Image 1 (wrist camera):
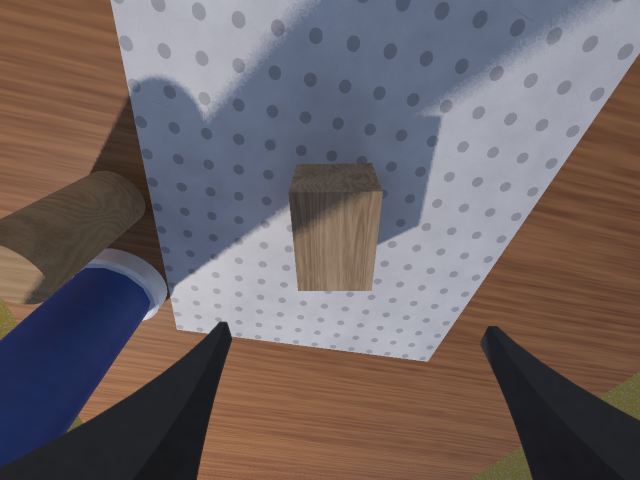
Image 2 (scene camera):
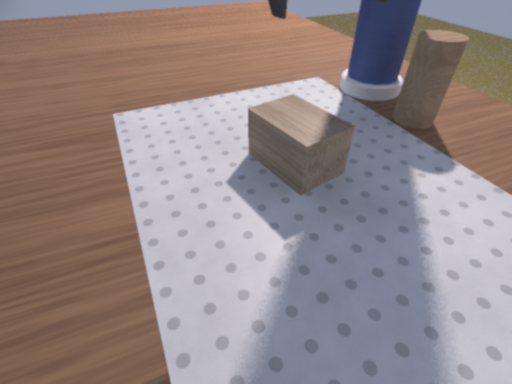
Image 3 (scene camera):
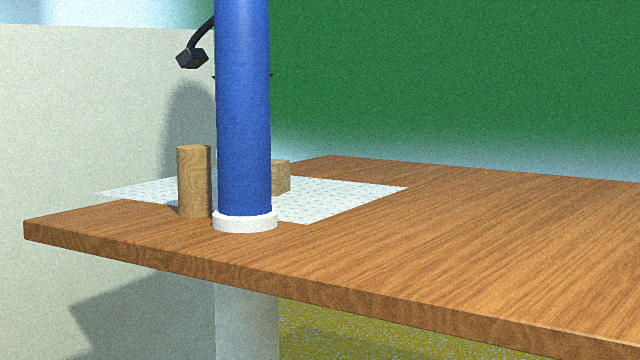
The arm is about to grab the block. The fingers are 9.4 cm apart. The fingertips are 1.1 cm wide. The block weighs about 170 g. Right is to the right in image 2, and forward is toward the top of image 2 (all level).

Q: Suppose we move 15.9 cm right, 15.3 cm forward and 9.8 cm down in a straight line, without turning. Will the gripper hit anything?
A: Yes
